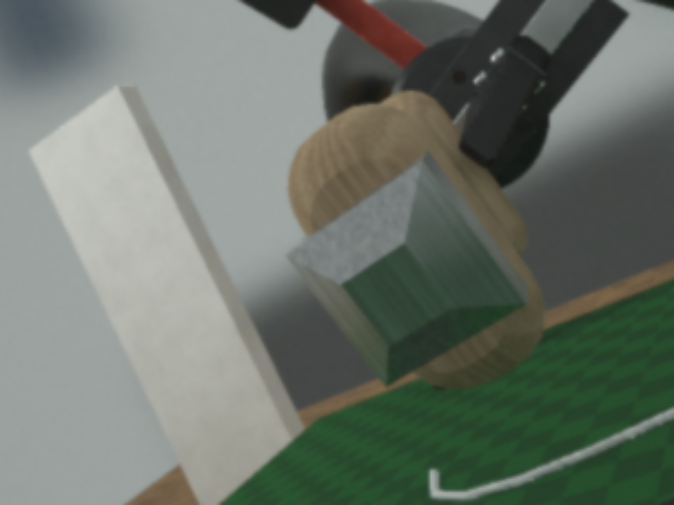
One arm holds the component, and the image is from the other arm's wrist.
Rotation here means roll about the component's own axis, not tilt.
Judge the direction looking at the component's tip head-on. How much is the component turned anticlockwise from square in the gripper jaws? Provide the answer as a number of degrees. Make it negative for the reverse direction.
-18
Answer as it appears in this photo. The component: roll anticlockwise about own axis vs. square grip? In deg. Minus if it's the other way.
-18
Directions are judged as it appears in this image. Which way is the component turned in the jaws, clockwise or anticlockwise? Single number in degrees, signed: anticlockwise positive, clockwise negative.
-18
